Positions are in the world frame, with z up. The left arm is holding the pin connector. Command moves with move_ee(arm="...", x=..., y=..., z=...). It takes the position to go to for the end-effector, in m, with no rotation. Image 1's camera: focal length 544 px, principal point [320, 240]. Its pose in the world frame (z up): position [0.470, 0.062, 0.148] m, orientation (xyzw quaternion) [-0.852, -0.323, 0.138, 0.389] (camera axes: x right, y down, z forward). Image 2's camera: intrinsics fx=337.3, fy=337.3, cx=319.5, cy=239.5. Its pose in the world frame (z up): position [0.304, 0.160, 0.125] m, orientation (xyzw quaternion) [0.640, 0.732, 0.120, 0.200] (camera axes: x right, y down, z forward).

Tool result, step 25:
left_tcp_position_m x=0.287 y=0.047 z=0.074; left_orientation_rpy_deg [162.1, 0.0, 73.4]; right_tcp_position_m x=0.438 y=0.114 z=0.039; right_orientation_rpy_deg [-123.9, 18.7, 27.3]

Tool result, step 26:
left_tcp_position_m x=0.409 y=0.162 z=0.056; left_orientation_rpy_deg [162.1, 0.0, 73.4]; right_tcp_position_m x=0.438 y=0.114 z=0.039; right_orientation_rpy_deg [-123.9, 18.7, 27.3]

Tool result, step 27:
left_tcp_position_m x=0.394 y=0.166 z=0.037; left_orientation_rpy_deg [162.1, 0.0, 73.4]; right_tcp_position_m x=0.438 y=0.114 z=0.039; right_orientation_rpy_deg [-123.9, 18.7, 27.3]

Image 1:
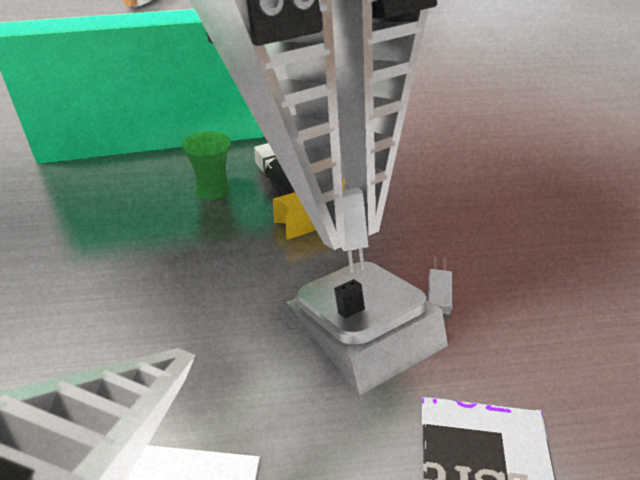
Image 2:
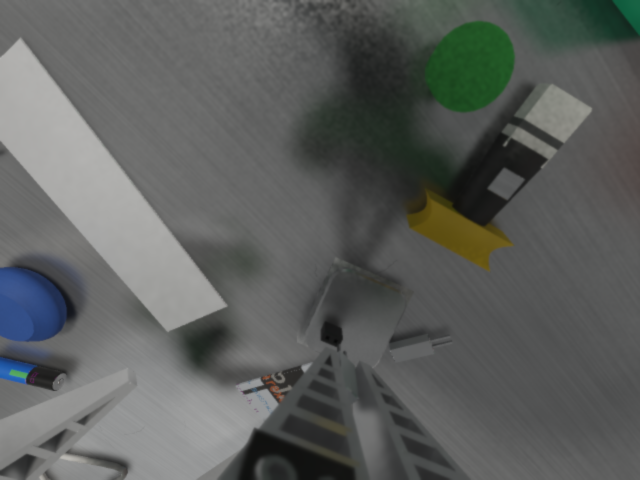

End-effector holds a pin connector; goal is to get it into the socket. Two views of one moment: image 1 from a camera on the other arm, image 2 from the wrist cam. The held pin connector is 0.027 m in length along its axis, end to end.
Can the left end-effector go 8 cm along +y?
move_ee(arm="left", x=0.394, y=0.246, z=0.037)
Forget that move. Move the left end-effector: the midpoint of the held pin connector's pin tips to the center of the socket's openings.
move_ee(arm="left", x=0.394, y=0.162, z=0.033)
